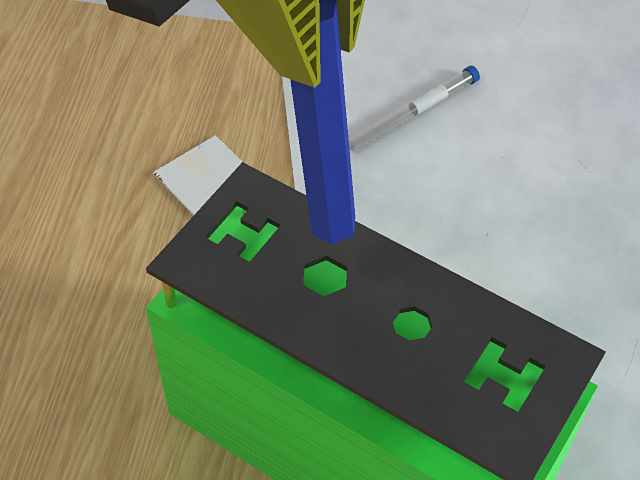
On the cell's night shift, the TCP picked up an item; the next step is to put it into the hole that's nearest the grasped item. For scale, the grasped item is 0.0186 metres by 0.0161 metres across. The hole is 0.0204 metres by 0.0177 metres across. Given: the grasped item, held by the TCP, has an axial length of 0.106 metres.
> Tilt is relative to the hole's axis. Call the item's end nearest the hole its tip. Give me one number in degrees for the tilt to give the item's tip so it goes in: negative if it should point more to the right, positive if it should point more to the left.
+5°

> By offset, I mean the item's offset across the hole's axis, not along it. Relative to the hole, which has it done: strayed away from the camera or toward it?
toward

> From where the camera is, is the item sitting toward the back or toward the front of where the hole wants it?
front

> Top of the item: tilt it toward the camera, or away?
Toward

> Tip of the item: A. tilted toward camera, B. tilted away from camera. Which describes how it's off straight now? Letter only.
A

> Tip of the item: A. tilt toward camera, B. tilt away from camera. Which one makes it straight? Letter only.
B

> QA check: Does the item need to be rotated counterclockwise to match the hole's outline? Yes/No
Yes

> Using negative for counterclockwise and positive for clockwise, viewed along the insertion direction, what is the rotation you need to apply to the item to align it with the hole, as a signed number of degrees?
-2°

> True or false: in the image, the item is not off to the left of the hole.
True

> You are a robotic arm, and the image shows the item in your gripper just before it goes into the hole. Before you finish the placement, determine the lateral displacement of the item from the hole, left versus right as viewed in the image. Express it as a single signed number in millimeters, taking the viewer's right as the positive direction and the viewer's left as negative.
+2.8 mm
